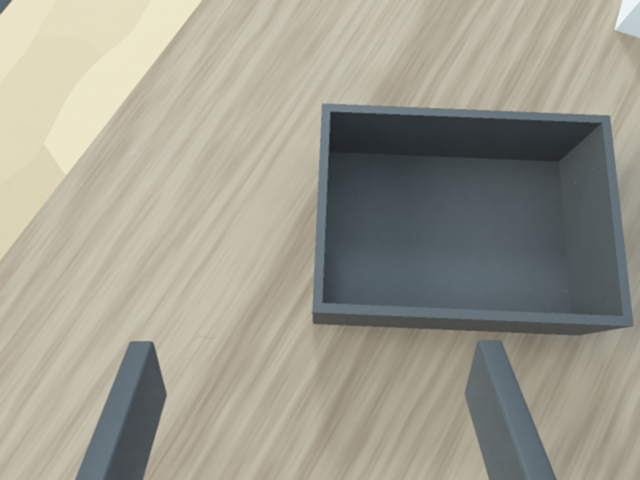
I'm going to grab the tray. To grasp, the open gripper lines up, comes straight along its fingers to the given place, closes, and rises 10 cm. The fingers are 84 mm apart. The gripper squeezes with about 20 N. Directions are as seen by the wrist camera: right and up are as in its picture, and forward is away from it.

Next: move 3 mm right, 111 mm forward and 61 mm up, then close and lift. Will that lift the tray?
Yes.

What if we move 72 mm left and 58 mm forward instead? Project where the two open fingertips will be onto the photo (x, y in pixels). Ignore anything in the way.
[18, 330] and [237, 330]

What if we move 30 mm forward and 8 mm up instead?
[189, 320] and [443, 319]

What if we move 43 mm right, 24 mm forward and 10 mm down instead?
[318, 381] and [582, 380]

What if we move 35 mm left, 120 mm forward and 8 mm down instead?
[164, 324] and [331, 324]

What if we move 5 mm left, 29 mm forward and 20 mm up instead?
[173, 286] and [429, 285]
